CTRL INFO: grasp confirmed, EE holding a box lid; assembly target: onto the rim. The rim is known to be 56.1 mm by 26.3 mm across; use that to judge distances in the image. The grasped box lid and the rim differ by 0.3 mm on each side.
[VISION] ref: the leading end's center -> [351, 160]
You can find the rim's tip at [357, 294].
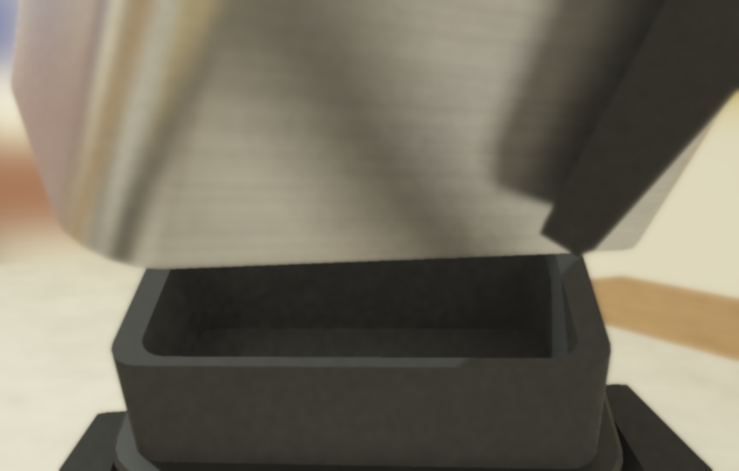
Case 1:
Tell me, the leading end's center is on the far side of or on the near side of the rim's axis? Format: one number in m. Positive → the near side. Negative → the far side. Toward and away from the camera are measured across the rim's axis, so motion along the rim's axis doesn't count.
0.0086
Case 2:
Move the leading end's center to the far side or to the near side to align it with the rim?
Far side
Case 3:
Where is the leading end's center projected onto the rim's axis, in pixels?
[348, 123]
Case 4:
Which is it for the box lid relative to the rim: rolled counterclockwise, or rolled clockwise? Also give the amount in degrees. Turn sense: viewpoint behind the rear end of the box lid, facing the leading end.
Counterclockwise, 31 degrees
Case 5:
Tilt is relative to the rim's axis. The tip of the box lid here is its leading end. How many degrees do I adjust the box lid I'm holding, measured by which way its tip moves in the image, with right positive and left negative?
22°
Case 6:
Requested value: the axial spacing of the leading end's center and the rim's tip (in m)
0.0228 m
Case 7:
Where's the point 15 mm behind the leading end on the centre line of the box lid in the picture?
[405, 19]
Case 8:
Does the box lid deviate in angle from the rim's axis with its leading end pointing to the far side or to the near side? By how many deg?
Far side, 1 degree
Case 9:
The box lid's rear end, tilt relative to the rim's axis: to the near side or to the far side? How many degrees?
Near side, 1 degree
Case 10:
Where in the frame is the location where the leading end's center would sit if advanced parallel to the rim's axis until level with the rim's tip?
[360, 339]
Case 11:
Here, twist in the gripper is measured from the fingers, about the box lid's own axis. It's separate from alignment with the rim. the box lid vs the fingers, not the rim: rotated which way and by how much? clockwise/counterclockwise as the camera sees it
clockwise, 29°
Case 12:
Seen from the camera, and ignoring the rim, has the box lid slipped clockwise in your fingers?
Yes
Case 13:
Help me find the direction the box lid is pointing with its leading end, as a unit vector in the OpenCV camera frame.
[-0.30, 0.79, 0.53]
